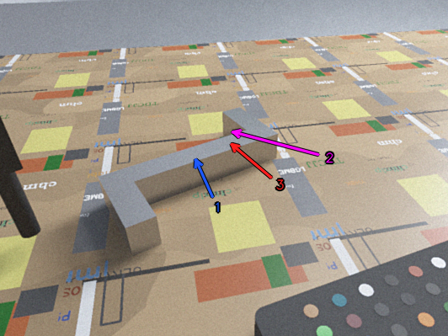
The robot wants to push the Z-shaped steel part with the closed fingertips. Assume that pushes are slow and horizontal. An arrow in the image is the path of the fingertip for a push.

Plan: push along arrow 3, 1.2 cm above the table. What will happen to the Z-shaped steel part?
It slides, and turns counterclockwise by about 20° (seen from above).
